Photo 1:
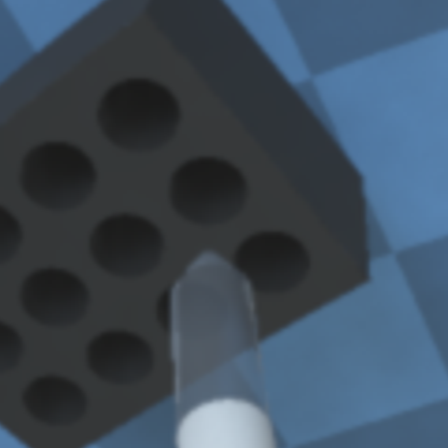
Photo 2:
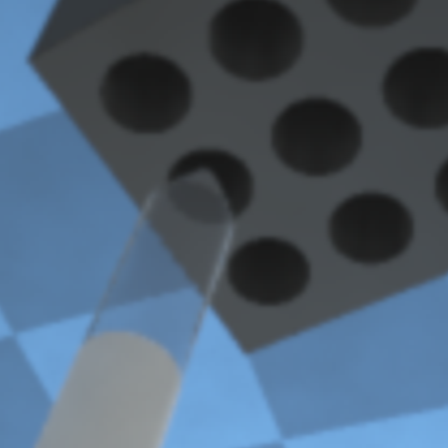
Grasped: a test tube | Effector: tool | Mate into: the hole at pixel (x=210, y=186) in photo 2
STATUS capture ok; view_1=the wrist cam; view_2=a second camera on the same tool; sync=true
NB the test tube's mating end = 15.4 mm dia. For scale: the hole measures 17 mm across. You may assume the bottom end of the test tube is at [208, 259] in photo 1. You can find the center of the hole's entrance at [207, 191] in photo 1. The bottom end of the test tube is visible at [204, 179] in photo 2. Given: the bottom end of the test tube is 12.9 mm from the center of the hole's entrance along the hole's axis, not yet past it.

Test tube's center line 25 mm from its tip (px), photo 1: [214, 329]
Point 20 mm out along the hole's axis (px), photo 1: [198, 241]
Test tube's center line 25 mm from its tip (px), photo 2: [173, 257]
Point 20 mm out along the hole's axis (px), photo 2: [203, 243]
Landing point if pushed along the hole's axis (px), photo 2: [209, 145]
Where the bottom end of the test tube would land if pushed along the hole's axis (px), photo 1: [213, 227]
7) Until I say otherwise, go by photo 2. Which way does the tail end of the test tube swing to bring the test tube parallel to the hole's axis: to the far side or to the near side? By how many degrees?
1.2° to the near side
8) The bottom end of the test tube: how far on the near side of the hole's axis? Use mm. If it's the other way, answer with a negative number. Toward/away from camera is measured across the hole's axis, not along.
8.9
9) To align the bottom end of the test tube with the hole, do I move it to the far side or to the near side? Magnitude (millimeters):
8.9 mm to the far side
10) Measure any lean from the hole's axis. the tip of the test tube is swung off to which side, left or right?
right
